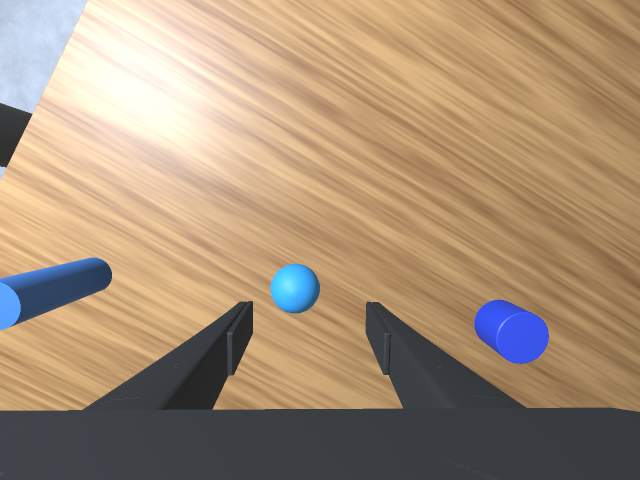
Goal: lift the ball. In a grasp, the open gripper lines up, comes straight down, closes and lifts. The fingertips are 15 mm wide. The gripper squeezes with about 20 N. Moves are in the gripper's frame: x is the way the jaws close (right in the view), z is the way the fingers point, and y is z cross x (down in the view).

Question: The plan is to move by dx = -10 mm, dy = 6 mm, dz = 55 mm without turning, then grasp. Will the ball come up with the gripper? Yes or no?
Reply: No

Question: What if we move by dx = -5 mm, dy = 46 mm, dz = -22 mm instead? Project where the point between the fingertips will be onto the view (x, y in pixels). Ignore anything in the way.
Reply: (295, 444)

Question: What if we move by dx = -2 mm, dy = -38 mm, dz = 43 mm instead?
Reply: (307, 229)

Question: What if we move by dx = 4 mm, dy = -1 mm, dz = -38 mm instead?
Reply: (319, 351)

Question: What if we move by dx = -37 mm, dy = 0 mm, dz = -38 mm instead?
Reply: (200, 354)

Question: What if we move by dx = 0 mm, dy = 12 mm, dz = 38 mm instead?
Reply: (309, 315)

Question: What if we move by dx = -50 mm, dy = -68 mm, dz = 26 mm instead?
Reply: (214, 172)

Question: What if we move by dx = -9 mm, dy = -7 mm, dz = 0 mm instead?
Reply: (291, 302)

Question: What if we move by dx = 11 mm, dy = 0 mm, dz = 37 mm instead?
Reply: (328, 295)
